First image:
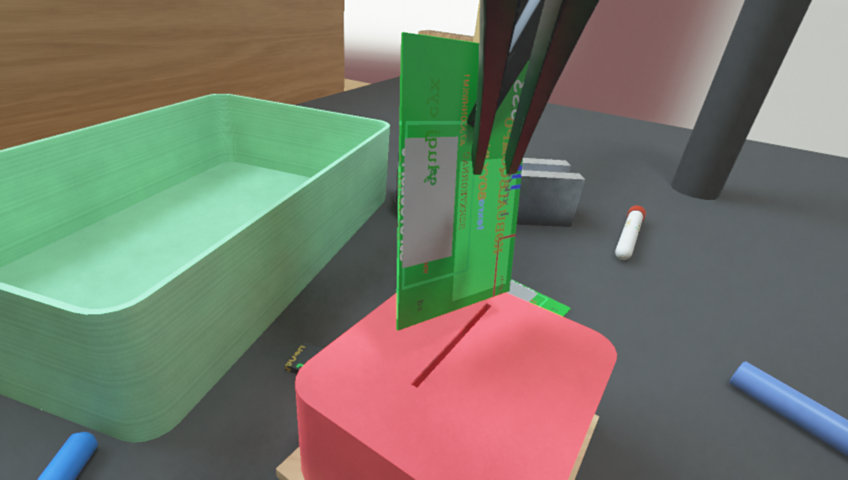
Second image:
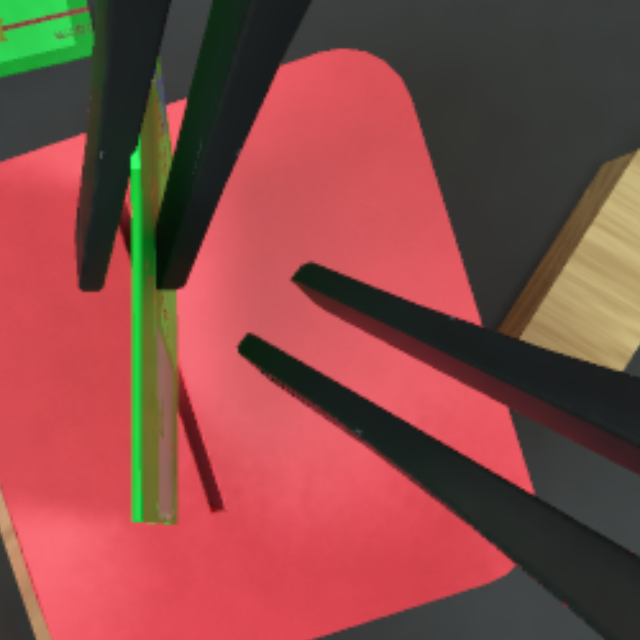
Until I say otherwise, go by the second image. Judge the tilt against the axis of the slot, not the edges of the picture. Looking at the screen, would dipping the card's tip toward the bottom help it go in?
No
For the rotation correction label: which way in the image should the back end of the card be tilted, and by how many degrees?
Right, 12°
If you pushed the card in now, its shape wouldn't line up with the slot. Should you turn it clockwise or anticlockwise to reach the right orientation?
Turn it anticlockwise.
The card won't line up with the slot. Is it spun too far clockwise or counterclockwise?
It's spun 18° too far clockwise.
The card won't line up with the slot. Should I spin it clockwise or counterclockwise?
Spin it 18° counterclockwise.
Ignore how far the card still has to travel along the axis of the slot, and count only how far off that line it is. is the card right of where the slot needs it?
no
